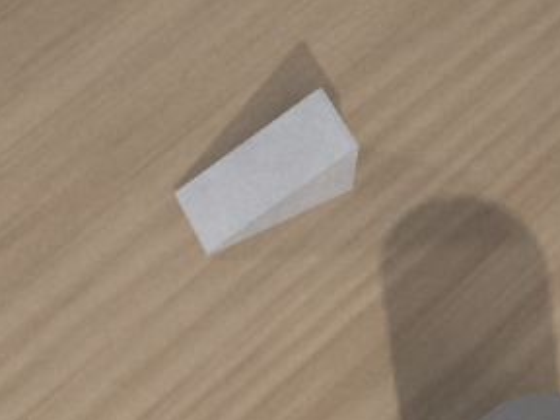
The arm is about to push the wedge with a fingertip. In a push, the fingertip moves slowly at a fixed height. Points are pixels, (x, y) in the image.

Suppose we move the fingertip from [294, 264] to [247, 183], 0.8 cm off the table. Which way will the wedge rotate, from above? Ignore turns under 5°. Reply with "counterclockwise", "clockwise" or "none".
clockwise
